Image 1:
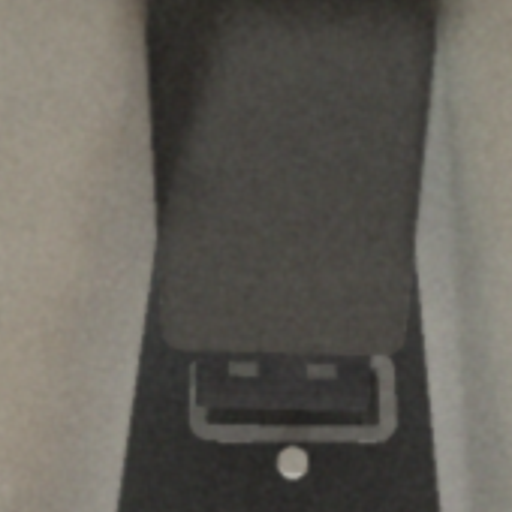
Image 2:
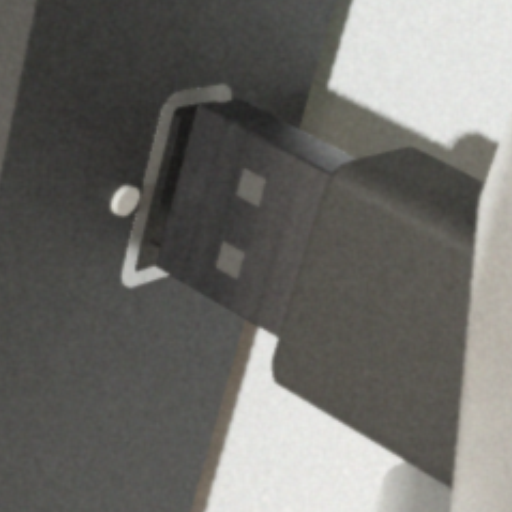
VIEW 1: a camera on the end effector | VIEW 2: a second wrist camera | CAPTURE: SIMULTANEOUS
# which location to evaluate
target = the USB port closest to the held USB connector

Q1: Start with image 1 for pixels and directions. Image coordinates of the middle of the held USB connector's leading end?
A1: (282, 381)
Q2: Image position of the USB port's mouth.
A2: (292, 394)
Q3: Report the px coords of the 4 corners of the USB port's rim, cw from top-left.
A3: (207, 363), (378, 365), (380, 427), (205, 425)
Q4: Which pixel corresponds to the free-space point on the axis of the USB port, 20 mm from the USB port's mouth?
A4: (297, 239)
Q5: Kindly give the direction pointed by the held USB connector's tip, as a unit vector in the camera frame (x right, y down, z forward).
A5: [-0.01, 0.71, 0.70]
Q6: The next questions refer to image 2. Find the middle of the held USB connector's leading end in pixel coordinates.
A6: (195, 182)
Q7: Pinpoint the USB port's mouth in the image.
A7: (176, 186)
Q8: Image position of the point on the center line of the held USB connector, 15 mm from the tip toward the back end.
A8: (376, 280)
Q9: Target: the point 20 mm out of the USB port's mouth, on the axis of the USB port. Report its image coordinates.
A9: (419, 320)
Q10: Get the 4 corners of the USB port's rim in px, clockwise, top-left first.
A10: (173, 107), (220, 98), (179, 258), (132, 272)
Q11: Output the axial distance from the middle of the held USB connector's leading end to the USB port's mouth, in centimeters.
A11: 0.11
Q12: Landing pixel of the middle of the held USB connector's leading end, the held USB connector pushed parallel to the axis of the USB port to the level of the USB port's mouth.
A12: (183, 174)
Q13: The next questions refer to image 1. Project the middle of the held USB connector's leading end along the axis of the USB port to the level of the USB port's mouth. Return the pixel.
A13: (282, 389)
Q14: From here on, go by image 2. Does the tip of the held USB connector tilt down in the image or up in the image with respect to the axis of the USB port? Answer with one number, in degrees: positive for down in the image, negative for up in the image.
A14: 0
